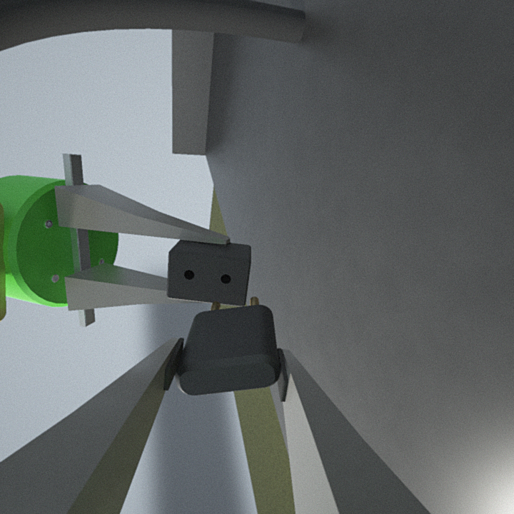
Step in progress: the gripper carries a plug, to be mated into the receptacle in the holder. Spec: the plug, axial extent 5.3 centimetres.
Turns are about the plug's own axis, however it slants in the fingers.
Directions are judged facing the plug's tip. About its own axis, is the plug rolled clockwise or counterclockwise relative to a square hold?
clockwise

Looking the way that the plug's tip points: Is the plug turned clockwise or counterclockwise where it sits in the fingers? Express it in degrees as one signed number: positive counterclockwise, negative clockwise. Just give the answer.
15

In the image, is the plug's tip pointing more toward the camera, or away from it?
away
